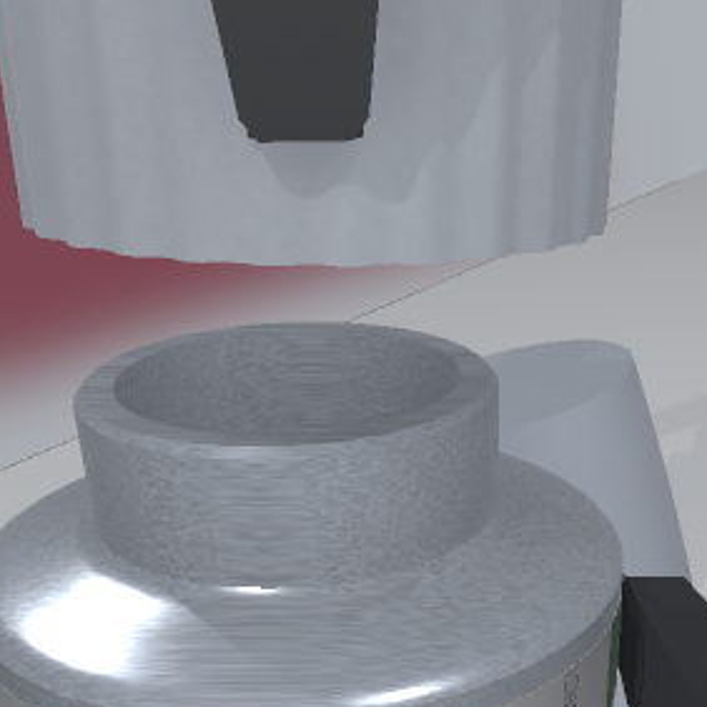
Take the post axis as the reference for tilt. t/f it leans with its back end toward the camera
false
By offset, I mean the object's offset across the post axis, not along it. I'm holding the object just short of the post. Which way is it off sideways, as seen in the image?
Right.
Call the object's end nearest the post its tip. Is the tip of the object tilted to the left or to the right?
The tip is tilted to the left.
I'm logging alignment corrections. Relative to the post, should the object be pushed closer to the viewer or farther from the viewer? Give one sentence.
It should be pushed farther from the viewer.
